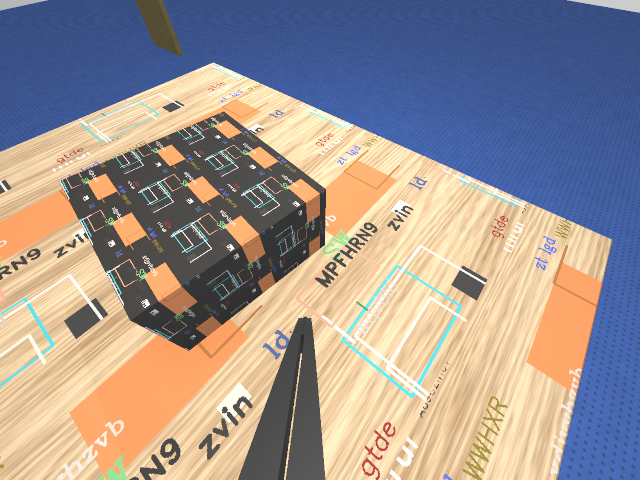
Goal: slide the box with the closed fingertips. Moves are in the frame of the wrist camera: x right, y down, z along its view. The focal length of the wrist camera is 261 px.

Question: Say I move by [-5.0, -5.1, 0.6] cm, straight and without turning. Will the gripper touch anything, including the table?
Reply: No
